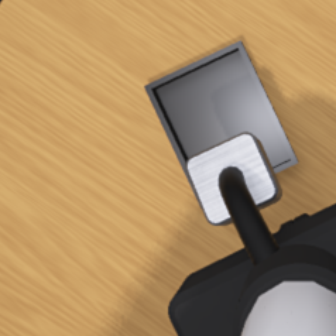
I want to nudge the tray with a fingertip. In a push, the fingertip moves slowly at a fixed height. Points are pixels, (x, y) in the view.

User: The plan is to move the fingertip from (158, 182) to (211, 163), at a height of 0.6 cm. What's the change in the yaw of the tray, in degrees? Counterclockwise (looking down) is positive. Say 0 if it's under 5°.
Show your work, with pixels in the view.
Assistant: In the view, it goes mostly right.
The center of mass is at (223, 124).
The push's line passes below the center of mass.
Pushing right, below the center of mass, turns it counterclockwise.
Answer: 18
